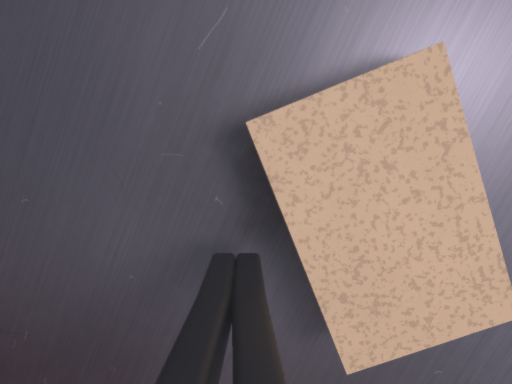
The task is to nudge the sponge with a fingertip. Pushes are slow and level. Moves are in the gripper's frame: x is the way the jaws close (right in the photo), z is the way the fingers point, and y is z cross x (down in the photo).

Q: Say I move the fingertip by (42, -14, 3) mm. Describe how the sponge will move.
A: It slides along with almost no turn.

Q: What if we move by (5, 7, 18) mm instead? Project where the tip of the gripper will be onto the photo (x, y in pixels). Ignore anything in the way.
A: (252, 258)

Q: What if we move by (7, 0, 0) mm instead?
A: (255, 268)

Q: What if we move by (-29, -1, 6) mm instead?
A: (162, 257)

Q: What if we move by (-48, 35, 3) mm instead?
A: (126, 335)

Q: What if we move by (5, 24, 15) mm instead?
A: (252, 295)
